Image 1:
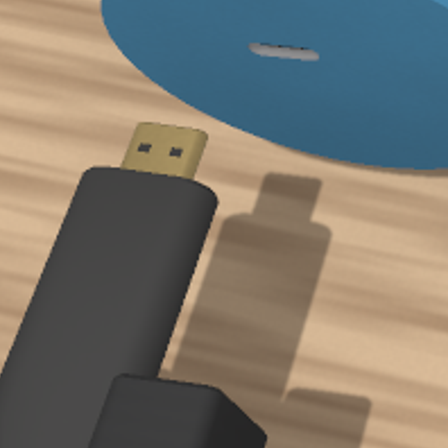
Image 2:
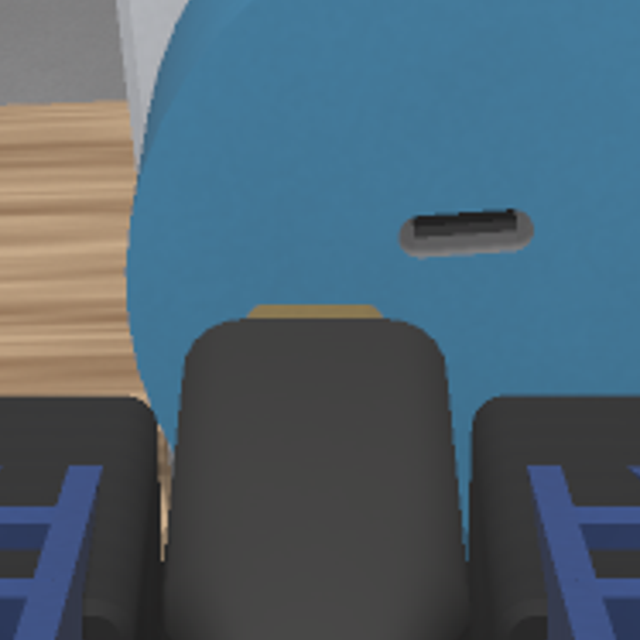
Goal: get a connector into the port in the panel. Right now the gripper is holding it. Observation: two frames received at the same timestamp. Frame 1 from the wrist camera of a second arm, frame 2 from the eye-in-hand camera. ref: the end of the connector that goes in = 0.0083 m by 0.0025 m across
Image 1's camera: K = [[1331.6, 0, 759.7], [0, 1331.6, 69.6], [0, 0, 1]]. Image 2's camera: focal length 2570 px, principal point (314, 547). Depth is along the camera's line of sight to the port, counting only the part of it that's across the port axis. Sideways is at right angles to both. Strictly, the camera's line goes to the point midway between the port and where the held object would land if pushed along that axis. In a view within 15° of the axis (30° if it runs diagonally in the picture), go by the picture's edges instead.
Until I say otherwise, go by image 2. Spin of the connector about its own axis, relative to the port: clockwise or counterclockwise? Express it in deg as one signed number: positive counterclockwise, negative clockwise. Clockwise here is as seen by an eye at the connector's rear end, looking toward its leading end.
-4

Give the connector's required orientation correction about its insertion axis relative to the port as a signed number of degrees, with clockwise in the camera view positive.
-4°

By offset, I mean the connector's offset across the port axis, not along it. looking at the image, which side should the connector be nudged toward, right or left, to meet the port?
right

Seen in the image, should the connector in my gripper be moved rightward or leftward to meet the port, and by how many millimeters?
Rightward, 10 mm

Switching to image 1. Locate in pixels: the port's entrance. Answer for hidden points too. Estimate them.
(283, 51)

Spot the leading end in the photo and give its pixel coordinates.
(173, 129)

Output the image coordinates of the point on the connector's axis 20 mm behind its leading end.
(111, 291)

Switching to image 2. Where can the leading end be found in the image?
(314, 321)

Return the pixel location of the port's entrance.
(466, 233)

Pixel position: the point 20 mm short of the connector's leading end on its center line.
(314, 476)

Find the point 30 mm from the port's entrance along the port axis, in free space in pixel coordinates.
(494, 446)

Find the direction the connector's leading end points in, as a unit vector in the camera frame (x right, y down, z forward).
[0.00, -0.49, 0.87]

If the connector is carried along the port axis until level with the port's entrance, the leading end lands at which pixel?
(314, 247)

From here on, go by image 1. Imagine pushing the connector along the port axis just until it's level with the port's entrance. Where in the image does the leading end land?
(206, 44)
